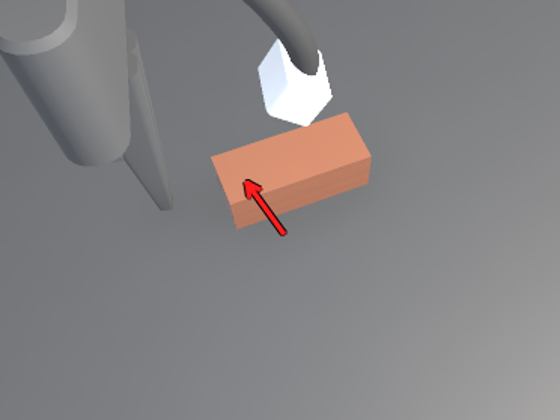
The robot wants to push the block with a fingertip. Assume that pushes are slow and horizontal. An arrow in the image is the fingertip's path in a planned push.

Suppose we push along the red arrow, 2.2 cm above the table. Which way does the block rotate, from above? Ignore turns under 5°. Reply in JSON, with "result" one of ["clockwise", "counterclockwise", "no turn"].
{"result": "clockwise"}

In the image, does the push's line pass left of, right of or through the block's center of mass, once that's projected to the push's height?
Left of it

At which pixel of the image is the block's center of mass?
(291, 170)
